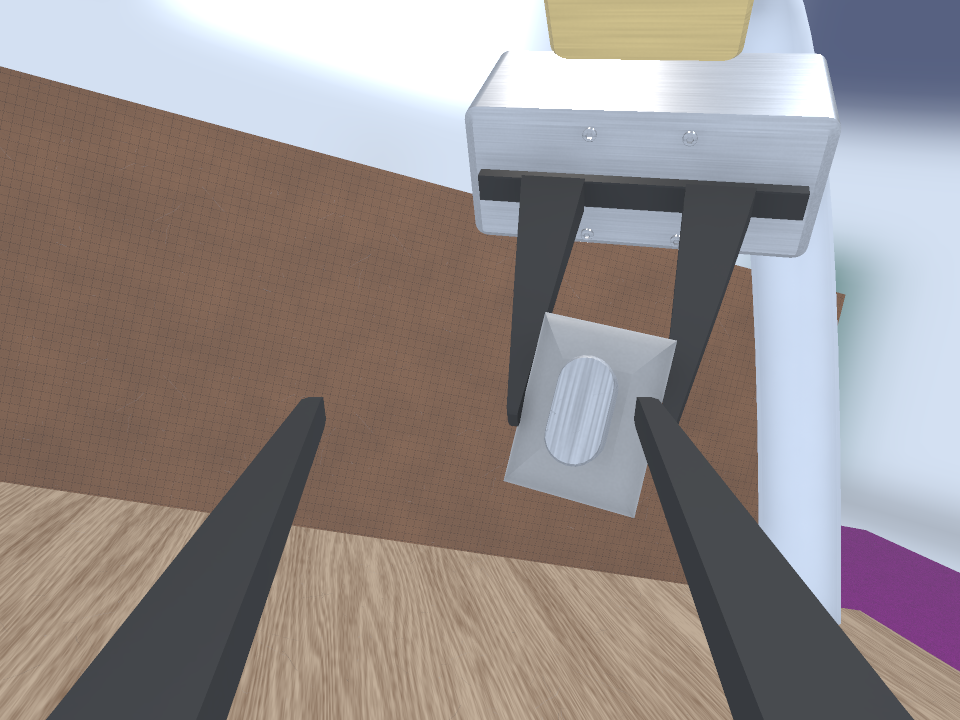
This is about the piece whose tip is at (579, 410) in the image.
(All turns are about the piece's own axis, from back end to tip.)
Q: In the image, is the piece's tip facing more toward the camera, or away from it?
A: Toward

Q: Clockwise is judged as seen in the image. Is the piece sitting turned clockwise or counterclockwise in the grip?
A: Clockwise

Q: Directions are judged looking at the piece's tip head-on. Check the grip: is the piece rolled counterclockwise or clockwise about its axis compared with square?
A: Clockwise

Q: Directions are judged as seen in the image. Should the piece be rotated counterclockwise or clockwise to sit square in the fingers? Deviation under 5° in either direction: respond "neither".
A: Counterclockwise

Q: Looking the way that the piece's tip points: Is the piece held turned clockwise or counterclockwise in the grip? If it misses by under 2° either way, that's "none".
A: Counterclockwise
